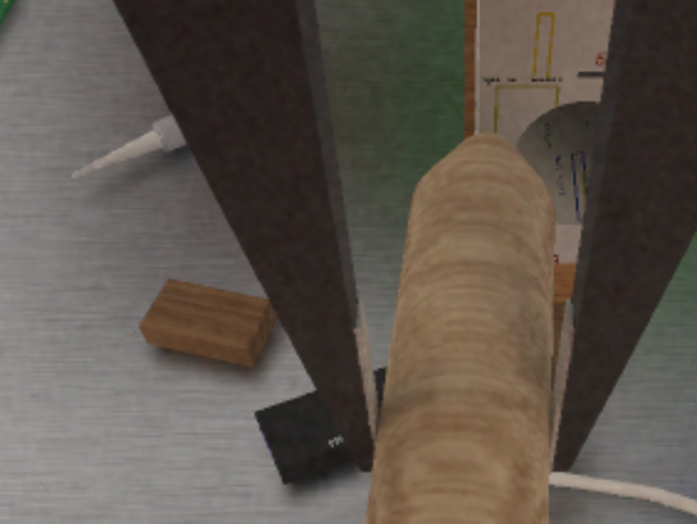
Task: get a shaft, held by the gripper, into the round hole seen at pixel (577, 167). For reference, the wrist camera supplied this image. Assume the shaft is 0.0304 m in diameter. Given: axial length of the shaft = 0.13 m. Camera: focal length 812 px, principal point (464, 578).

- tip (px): (486, 162)
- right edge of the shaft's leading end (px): (518, 160)
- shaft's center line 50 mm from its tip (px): (473, 331)
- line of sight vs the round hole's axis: 36 degrees
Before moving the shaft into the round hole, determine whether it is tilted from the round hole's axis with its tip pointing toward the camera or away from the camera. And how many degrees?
away, 1 degree
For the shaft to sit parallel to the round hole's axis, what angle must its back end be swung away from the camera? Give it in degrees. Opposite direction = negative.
1
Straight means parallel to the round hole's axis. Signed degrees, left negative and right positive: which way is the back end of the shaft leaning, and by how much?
-4°
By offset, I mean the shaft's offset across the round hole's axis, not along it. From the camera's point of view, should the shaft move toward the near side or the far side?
Toward the far side.
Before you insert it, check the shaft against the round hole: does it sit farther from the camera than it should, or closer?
Closer
